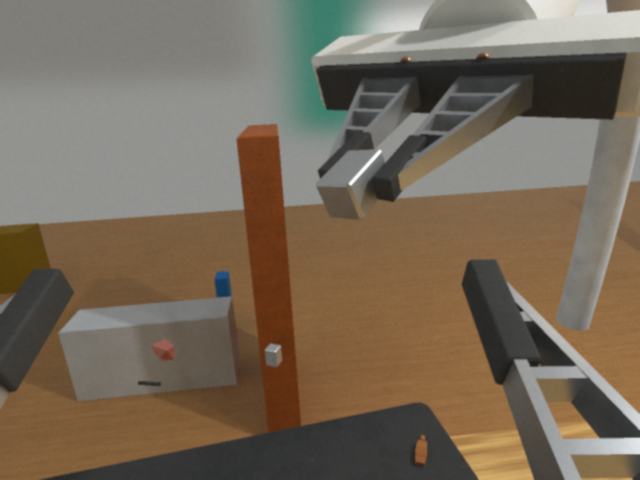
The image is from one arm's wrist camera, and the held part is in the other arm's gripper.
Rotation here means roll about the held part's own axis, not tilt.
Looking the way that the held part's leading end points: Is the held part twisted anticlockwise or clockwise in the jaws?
Clockwise
